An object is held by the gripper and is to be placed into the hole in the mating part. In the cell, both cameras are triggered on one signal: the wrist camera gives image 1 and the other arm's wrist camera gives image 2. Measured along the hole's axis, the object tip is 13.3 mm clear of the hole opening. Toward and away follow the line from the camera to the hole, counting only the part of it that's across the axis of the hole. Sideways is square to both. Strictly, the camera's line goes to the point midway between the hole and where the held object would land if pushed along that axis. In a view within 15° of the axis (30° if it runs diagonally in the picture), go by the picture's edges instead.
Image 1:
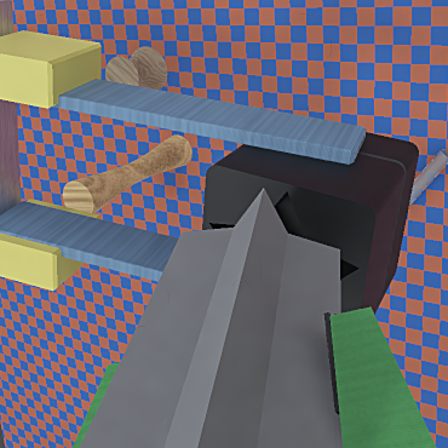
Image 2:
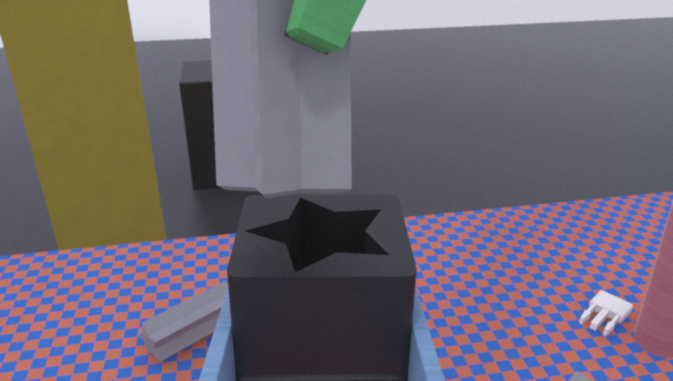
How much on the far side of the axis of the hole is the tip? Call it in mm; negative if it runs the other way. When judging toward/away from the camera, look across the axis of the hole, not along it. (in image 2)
-0.1
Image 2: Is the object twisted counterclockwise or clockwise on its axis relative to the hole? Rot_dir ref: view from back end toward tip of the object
Counterclockwise
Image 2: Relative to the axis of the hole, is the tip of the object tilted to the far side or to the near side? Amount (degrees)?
Near side, 18°
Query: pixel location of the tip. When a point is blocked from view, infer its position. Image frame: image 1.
(258, 260)
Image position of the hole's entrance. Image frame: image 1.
(278, 267)
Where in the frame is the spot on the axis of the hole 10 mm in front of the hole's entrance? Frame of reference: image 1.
(262, 285)
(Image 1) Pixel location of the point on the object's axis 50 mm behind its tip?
(226, 409)
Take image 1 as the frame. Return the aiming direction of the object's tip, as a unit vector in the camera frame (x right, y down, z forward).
[0.13, -0.34, 0.93]
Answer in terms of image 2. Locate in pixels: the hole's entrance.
(322, 230)
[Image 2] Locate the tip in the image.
(289, 188)
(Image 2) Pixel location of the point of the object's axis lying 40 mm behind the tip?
(286, 35)
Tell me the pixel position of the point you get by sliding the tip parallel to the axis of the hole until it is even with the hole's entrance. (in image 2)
(291, 231)
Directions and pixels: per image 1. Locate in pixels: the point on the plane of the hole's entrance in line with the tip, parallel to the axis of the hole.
(280, 237)
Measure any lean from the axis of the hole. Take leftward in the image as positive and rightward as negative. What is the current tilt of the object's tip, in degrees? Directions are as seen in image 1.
15°
